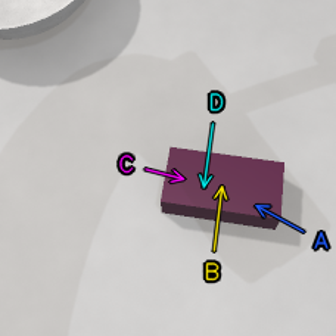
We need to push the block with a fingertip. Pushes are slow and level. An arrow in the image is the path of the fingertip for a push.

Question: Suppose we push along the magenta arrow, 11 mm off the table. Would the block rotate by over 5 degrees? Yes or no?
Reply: No
